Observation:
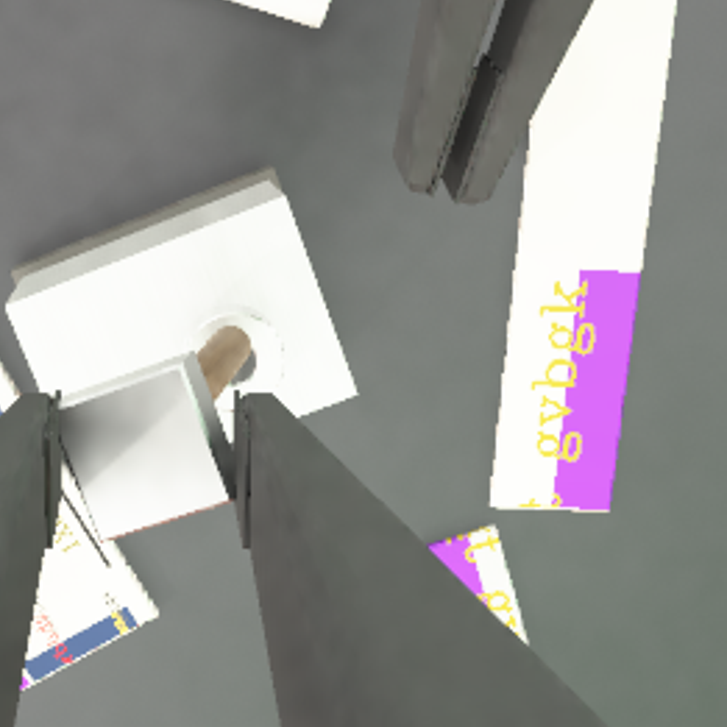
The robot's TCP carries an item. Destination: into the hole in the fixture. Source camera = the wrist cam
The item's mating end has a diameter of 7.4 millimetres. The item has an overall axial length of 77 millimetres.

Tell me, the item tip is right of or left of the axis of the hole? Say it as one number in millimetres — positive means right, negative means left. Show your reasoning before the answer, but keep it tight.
Leading end at [231, 345], hole at [234, 362]
Gap along the axis ≈ 5.5 mm
Pushed straight in, it lands at [229, 340]
Its miss has a component of 5.6 px left
Scale that way ≈ 5.42 px/mm
Offset = 5.6 / 5.42 = 1.0 mm
Answer: -1.0
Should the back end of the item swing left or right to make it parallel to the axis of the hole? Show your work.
Leading end at [231, 345]
50 mm back along its center line: [179, 408]
If it were straight, that would be at [251, 413]
The difference has a component of 71.8 px left
At about 6.89 px/mm, that's 71.8 / 6.89 = 10.4 mm
Its back end leans asin(10.4 / 50) = 12° that way, so its leading end points right
Answer: right
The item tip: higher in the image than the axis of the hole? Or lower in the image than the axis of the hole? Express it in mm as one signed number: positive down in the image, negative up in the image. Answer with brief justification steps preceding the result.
Leading end at [231, 345], hole at [234, 362]
Gap along the axis ≈ 5.5 mm
Pushed straight in, it lands at [229, 340]
Its miss has a component of 22.8 px up in the image
Scale that way ≈ 5.32 px/mm
Offset = 22.8 / 5.32 = 4.3 mm
Answer: -4.3
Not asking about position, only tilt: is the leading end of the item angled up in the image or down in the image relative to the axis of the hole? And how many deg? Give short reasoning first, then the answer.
Leading end at [231, 345]
50 mm back along its center line: [179, 408]
If it were straight, that would be at [251, 413]
The difference has a component of 3.1 px up in the image
At about 6.68 px/mm, that's 3.1 / 6.68 = 0.5 mm
Its back end leans asin(0.5 / 50) = 1° that way, so its leading end points down in the image
Answer: 1 deg down
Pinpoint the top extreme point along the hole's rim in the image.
[235, 341]
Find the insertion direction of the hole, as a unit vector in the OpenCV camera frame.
[0.00, -0.26, 0.97]
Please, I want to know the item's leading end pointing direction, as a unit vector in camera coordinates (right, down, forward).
[0.21, -0.24, 0.95]
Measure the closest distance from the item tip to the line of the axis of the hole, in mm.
4.4
